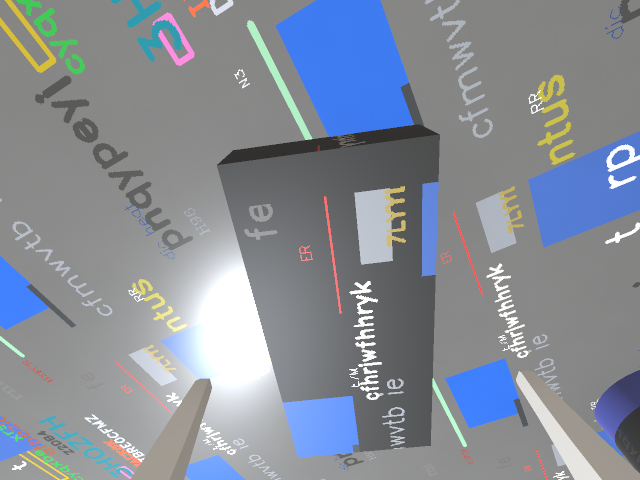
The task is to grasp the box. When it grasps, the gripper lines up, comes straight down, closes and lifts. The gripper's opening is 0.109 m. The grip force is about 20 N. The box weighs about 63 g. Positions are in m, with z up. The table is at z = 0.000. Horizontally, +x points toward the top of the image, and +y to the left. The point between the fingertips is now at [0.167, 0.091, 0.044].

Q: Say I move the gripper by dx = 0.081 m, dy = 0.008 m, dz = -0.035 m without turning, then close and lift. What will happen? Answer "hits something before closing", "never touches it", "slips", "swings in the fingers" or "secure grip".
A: slips
